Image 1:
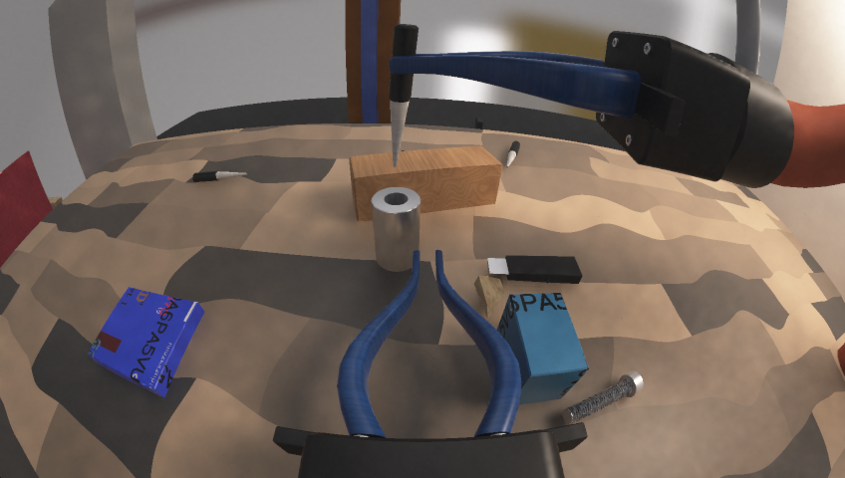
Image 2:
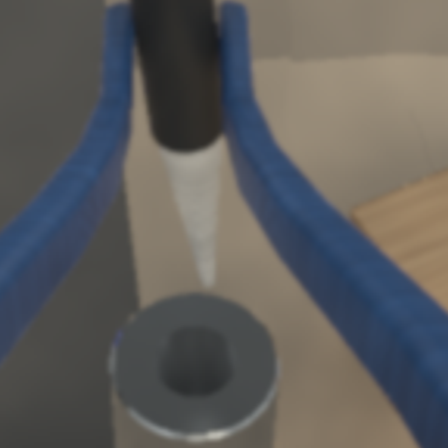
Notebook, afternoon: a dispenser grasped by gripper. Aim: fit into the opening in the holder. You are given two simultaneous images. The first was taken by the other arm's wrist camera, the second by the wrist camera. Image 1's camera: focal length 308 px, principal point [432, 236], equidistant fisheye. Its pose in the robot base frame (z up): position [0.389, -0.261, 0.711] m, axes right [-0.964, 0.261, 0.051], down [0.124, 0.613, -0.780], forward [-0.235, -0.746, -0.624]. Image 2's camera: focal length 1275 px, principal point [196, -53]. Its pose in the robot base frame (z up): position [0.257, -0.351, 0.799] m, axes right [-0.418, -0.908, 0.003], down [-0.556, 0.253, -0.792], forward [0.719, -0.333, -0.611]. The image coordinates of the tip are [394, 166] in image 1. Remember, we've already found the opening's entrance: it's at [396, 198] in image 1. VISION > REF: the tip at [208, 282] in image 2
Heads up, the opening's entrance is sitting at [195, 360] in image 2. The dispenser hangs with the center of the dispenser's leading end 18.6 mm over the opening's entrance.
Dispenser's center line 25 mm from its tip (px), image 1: [397, 122]
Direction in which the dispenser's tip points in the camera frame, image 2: [0.08, 0.73, 0.68]
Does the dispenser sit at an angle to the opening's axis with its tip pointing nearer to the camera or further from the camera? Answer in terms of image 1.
Further
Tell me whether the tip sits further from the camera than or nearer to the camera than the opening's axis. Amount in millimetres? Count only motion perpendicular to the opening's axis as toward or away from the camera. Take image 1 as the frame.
2 mm further
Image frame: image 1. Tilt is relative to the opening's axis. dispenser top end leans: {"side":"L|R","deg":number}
{"side":"R","deg":4}
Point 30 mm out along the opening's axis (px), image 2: [195, 238]
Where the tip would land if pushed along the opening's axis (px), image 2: [207, 355]
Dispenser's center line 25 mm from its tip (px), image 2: [195, 181]
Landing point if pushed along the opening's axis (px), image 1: [395, 196]
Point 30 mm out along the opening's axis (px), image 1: [395, 147]
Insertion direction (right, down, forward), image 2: [0.00, 0.79, 0.61]
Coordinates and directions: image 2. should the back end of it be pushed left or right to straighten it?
right
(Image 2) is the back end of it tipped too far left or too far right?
left
